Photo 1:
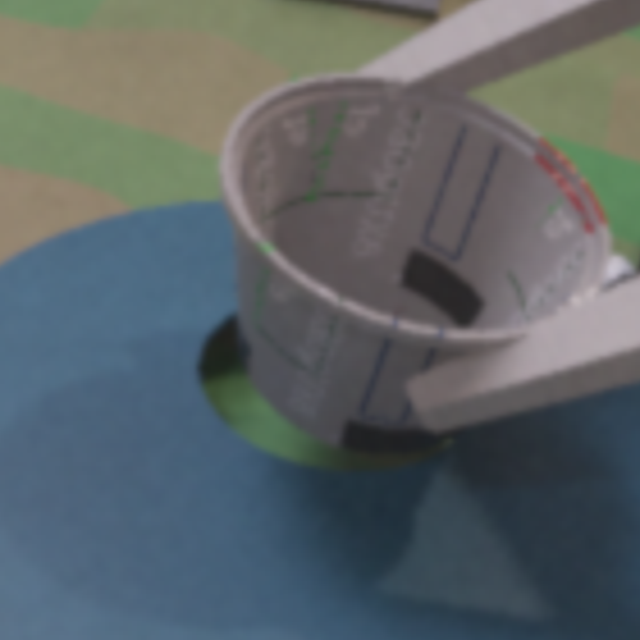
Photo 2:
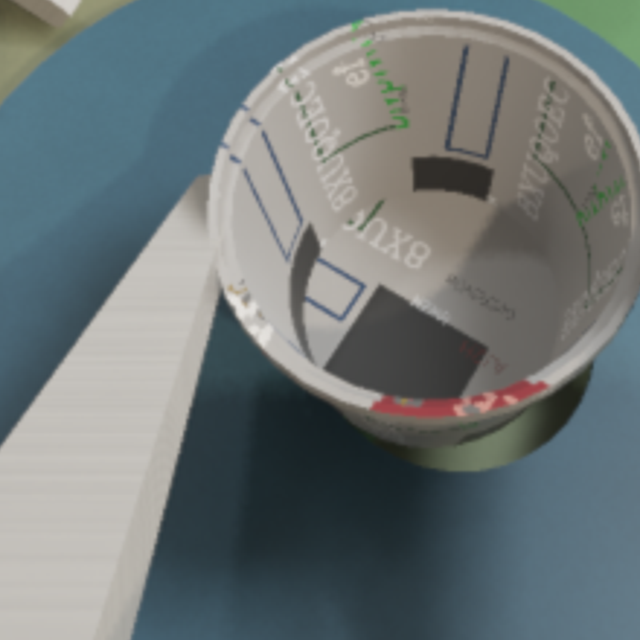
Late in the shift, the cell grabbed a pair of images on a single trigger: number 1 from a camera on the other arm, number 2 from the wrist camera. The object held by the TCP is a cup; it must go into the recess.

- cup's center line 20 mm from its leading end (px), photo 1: (399, 255)
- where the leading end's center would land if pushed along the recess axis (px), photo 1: (355, 392)
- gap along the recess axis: 6.3 mm
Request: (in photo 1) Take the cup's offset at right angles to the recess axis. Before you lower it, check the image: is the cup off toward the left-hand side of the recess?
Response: No
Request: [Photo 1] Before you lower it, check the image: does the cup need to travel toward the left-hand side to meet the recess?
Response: Yes
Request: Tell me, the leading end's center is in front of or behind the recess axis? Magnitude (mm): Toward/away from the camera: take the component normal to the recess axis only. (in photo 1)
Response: 2.5 mm in front
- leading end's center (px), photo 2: (431, 308)
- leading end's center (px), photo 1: (362, 358)
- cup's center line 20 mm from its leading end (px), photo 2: (431, 234)
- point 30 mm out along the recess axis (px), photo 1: (368, 203)
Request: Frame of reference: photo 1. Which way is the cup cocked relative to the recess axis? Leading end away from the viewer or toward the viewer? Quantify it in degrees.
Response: 6° away
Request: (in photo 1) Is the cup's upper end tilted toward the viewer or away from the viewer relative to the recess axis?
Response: toward
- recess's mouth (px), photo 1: (335, 377)
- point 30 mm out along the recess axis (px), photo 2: (489, 201)
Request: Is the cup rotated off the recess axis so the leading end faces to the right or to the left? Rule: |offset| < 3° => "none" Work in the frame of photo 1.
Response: left
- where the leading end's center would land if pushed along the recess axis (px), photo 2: (425, 330)
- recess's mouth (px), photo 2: (451, 319)
